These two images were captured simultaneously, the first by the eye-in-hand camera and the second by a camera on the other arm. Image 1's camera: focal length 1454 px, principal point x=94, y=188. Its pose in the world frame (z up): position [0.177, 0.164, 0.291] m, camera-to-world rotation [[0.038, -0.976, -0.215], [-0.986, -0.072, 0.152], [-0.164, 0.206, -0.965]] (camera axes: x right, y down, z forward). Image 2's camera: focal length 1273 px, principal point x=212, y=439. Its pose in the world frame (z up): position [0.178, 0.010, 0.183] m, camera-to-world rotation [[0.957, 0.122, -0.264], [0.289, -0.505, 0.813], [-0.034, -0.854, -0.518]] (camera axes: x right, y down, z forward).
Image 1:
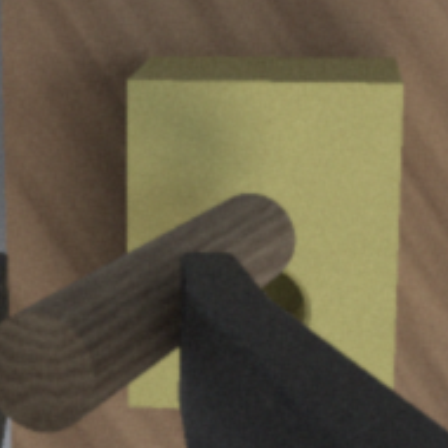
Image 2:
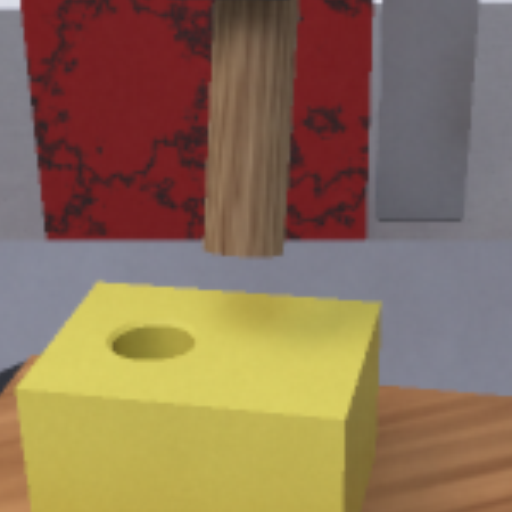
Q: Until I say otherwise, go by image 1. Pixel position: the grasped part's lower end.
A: x=252, y=237
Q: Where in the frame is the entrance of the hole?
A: x=260, y=310
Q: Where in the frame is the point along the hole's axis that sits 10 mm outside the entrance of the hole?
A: x=256, y=332
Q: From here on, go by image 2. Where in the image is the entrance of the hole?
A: x=153, y=338
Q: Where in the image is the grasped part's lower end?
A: x=243, y=251
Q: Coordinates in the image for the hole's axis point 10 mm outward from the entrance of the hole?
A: x=149, y=277
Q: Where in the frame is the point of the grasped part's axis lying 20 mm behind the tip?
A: x=251, y=105
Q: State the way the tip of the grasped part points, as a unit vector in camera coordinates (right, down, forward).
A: [-0.05, 0.96, 0.28]
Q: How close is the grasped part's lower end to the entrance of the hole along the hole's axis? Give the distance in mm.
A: 15 mm
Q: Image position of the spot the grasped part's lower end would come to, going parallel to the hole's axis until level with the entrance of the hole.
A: x=245, y=345
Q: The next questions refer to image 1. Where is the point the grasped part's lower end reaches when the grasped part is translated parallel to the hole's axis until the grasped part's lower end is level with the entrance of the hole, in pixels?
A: x=258, y=211
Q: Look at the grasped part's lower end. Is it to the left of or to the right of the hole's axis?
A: left
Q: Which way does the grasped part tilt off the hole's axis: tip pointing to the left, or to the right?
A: right
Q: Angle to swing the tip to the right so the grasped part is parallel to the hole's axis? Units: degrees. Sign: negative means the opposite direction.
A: -15.6
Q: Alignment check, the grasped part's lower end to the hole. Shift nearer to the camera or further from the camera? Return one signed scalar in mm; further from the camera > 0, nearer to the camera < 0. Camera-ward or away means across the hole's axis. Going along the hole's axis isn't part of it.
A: 14
